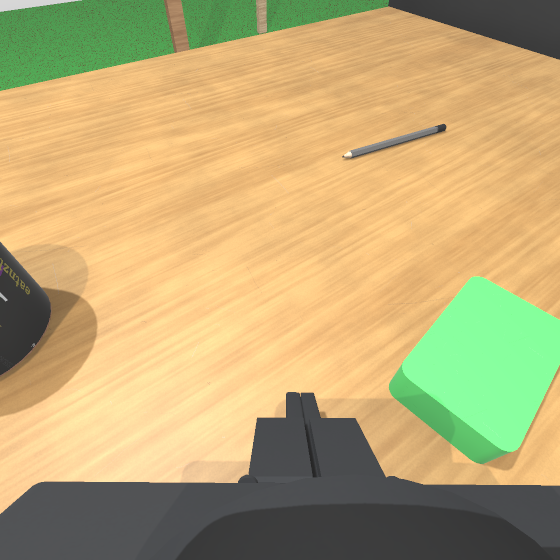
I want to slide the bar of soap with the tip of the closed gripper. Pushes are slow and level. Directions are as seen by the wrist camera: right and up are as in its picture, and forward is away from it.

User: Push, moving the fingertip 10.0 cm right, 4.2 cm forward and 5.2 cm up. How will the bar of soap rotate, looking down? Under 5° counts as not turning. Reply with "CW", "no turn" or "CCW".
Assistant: CW

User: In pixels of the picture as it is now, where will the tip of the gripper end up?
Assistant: (466, 292)

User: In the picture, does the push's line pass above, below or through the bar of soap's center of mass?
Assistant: Above it
